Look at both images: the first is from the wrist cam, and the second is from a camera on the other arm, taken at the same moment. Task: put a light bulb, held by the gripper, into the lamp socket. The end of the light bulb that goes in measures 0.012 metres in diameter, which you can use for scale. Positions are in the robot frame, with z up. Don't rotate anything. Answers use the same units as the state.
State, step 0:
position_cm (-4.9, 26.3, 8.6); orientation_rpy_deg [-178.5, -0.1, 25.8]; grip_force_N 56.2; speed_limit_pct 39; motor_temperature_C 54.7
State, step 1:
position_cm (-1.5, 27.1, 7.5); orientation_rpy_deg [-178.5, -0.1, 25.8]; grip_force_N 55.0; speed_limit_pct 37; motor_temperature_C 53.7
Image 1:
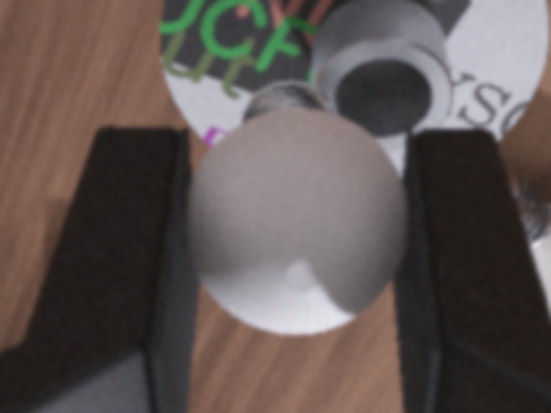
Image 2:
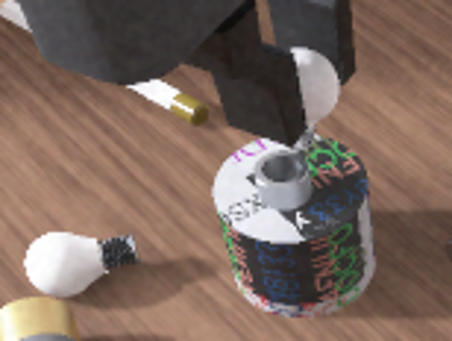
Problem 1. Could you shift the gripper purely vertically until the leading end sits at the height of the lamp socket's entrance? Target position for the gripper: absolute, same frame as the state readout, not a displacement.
(-1.5, 27.1, 7.1)
